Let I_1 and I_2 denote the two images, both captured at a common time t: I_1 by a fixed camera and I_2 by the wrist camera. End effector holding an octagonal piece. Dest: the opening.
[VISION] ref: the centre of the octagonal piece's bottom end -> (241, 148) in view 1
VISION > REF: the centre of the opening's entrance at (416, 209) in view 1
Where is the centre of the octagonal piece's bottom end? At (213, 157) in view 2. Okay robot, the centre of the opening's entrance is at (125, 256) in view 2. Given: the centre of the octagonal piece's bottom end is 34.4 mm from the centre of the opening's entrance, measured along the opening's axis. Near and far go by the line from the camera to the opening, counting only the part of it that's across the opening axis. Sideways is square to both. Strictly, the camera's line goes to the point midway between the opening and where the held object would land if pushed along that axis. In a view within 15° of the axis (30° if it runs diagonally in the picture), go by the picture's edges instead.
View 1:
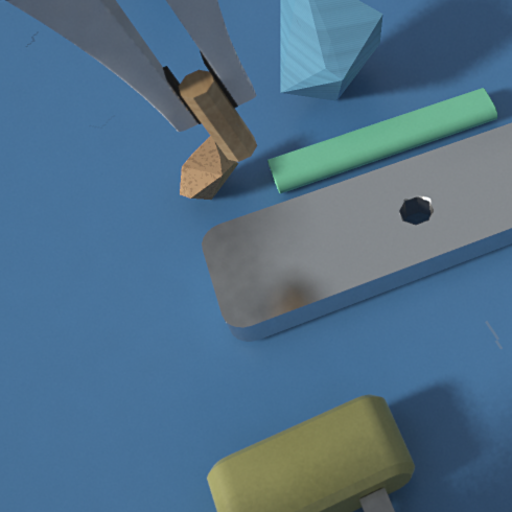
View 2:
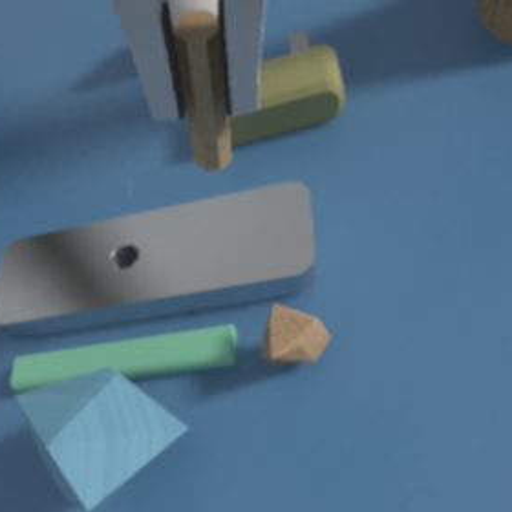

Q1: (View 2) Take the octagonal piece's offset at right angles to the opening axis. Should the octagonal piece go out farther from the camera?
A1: Yes
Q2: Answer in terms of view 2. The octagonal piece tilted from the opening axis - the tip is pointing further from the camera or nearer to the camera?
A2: further
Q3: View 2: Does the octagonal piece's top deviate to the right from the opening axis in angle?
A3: yes
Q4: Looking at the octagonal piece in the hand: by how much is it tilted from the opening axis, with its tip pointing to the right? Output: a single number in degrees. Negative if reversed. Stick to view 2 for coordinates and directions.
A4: -8
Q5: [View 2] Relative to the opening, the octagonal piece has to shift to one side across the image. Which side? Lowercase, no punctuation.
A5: left
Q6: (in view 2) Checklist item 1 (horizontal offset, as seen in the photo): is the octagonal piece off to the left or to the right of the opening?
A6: Right
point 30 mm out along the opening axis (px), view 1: (405, 142)
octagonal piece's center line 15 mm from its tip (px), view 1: (214, 110)
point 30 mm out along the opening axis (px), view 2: (71, 173)
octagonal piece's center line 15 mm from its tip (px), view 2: (204, 85)
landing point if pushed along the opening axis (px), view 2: (246, 264)
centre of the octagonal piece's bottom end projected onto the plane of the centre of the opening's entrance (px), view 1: (271, 226)
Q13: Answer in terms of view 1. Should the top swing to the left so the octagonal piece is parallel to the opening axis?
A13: no
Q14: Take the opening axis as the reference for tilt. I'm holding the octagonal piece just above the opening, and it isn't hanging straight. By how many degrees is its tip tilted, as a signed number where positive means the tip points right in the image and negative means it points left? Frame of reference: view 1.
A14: 10°
